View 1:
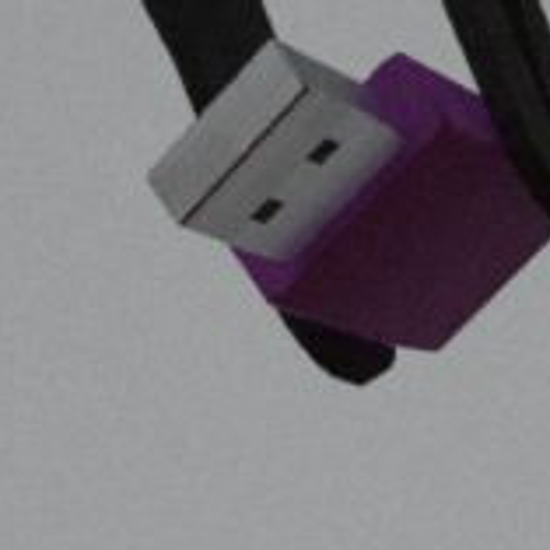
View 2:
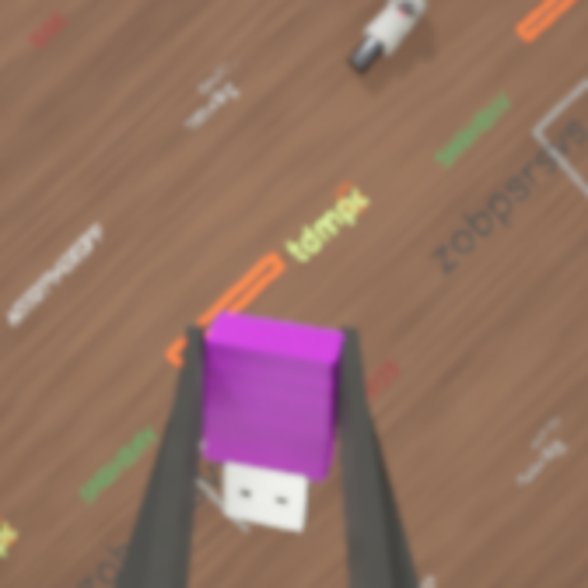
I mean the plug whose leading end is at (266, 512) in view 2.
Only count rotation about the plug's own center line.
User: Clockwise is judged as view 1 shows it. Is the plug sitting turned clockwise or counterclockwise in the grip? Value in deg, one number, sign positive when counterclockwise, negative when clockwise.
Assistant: 13.2

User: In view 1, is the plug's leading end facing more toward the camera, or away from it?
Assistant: toward

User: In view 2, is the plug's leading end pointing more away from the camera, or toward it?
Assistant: away

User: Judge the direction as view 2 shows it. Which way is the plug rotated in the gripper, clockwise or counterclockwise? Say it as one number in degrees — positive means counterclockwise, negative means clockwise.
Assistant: -13.2

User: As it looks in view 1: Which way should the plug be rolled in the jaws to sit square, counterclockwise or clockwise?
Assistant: clockwise
